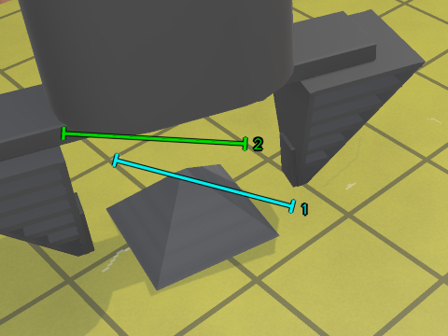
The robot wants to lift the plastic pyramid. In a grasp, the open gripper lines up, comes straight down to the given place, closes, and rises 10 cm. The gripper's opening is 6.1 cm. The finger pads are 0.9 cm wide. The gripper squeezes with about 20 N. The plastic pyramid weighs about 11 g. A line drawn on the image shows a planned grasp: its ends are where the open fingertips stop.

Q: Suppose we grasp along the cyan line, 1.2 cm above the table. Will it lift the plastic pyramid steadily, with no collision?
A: No.
